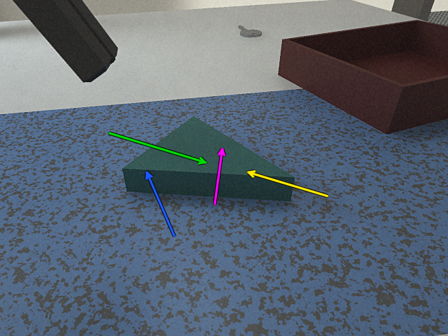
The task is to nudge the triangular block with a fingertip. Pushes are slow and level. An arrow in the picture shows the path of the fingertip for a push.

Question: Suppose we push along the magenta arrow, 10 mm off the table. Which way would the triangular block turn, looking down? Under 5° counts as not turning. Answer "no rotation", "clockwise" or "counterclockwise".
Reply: counterclockwise
